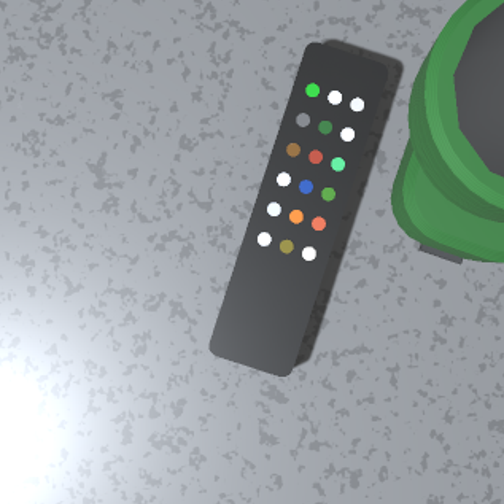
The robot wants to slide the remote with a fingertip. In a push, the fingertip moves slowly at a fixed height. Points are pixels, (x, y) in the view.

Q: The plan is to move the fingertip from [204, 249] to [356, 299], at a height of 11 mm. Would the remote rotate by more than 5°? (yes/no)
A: yes
